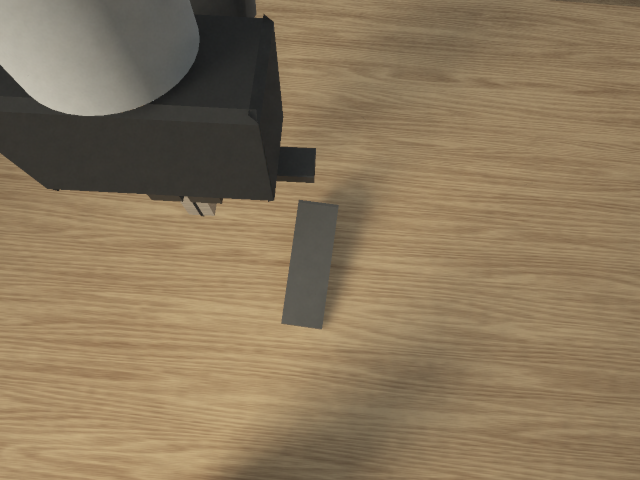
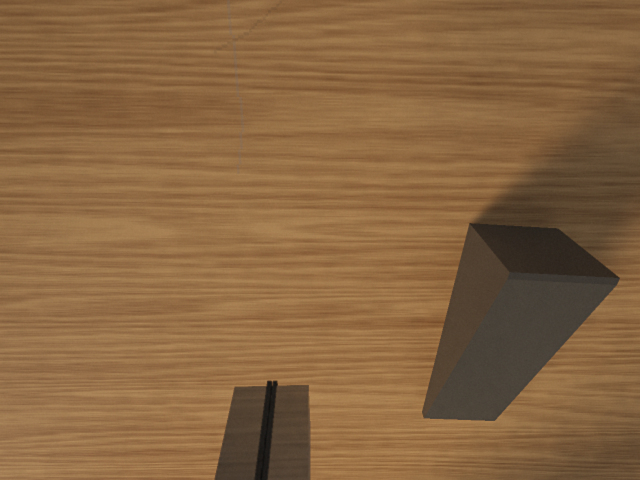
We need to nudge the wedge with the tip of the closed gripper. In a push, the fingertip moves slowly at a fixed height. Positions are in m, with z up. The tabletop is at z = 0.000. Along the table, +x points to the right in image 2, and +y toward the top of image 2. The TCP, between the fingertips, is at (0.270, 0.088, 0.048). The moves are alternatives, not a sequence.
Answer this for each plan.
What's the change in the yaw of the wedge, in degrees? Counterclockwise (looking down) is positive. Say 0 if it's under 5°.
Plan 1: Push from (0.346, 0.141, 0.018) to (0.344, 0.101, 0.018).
0
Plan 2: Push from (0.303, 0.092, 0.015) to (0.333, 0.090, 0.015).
-18
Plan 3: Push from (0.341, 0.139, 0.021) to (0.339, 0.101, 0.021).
0
